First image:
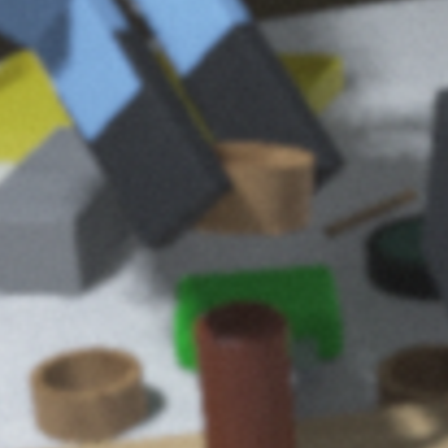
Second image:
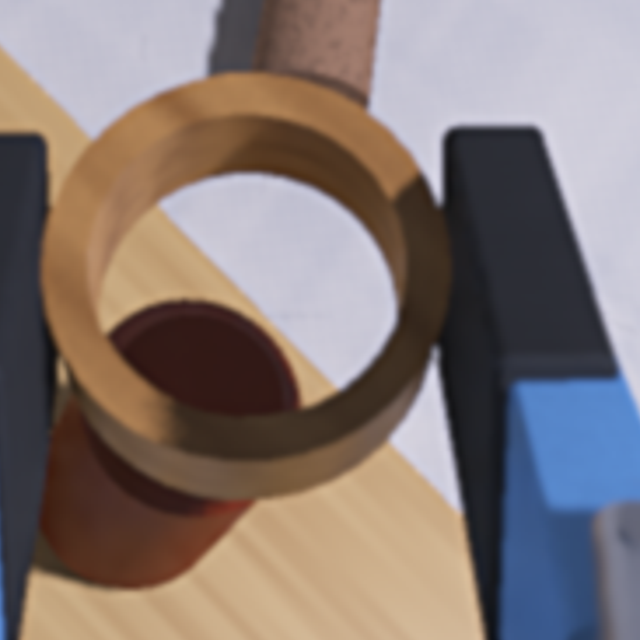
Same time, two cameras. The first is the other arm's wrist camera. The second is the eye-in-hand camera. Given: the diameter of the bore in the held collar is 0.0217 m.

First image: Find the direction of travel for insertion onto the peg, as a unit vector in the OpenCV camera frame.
[0.11, 0.95, 0.30]
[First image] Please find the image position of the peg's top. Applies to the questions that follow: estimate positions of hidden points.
[239, 315]
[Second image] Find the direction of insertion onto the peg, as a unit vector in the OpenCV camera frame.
[-0.20, 0.33, 0.92]
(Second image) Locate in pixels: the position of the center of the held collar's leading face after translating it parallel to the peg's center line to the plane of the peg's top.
[197, 385]
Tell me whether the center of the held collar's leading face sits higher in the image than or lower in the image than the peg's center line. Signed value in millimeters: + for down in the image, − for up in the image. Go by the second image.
-1.2
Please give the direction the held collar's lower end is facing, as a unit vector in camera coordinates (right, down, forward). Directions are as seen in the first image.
[-0.03, 0.99, 0.16]
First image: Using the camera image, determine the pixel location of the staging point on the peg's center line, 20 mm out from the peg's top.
[231, 219]
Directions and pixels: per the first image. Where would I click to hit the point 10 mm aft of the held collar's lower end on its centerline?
[239, 167]
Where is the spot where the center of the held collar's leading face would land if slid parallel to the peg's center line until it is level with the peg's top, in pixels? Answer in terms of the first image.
[244, 316]
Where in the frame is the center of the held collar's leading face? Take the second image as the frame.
[247, 314]
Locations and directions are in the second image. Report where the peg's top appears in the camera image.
[197, 399]
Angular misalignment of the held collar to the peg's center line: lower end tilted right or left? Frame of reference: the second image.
right
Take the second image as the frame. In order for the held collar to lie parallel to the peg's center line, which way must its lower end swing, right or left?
left
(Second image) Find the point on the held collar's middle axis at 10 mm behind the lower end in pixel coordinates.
[246, 272]
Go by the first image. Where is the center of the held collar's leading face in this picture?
[236, 219]
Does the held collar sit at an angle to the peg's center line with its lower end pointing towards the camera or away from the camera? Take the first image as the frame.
towards
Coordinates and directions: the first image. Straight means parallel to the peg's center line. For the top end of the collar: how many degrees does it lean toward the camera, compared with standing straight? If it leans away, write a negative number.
-9.1°
